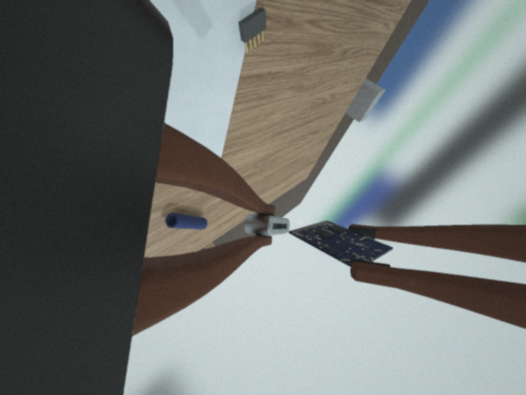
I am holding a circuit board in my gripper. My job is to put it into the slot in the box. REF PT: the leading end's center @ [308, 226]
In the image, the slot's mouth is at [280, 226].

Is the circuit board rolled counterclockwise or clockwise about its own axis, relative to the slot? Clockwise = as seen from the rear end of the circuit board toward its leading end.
counterclockwise
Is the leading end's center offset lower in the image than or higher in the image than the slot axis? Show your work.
Leading end at [308, 226], slot at [280, 226]
Gap along the axis ≈ 19.0 mm
Pushed straight in, it lands at [281, 223]
Its miss has a component of 3.2 px up in the image
Scale that way ≈ 1.45 px/mm
Offset = 3.2 / 1.45 = 2.2 mm
=> higher
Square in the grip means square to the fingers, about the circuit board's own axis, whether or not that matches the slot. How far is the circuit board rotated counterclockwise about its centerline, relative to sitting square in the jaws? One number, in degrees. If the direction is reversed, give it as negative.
+2
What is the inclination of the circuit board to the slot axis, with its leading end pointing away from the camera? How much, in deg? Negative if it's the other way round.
+29
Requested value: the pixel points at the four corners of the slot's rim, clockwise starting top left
[273, 223], [287, 223], [286, 228], [272, 229]
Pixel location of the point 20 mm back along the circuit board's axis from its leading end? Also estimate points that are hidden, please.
[334, 238]
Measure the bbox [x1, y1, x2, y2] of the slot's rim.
[272, 223, 287, 229]
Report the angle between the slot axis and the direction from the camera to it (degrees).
76
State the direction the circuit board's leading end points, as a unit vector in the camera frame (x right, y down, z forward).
[-0.61, -0.26, 0.75]
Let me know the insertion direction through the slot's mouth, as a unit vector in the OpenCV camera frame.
[-0.94, -0.06, 0.33]
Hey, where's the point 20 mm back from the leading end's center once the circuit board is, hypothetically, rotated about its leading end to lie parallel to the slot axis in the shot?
[340, 229]
